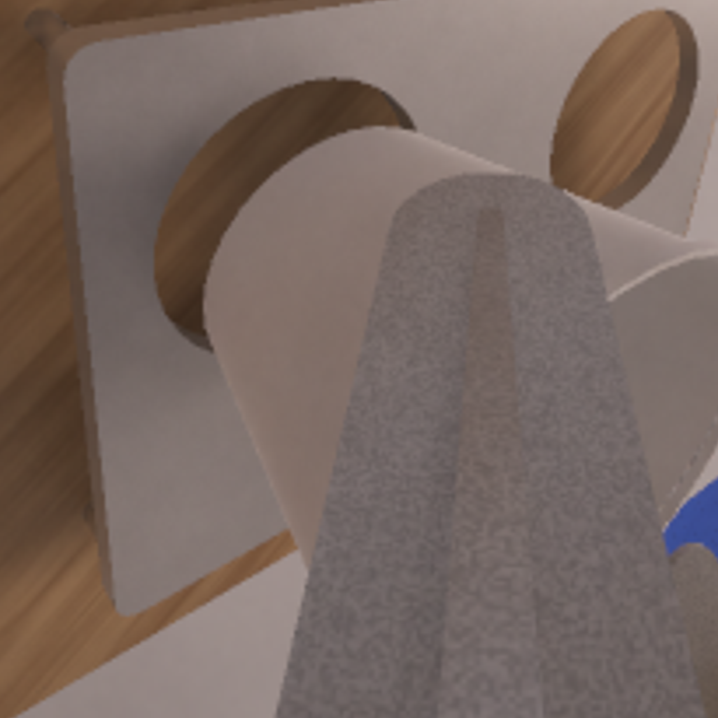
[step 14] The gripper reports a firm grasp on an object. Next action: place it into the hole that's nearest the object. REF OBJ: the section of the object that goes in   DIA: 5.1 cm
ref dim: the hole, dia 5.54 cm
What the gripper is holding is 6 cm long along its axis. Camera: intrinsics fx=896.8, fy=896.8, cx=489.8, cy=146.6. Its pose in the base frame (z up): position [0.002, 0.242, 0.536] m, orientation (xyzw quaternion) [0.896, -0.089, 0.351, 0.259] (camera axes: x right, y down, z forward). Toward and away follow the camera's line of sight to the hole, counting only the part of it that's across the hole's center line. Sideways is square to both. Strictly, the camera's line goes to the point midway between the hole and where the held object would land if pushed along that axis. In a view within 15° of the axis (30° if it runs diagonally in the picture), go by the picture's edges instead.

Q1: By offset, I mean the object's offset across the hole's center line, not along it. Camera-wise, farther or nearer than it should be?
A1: Farther
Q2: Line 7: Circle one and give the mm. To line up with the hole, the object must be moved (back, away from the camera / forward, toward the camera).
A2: Forward, toward the camera, 2.4 mm
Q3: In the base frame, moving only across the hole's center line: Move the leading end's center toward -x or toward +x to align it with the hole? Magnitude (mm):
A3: -x, 0.9 mm
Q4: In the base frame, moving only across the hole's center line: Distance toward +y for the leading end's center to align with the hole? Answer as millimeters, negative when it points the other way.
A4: +2.3
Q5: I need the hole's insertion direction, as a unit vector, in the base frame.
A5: [0.00, 0.00, -1.00]
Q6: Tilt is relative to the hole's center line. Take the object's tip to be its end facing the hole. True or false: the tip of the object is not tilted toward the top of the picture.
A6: False
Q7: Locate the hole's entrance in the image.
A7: x=303, y=222
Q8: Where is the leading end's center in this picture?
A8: x=341, y=258
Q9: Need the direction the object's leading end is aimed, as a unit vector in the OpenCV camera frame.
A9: [-0.65, -0.45, 0.61]
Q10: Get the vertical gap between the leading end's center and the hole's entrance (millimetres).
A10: 10.2 mm
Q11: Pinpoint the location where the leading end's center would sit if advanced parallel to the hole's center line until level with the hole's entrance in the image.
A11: x=309, y=231
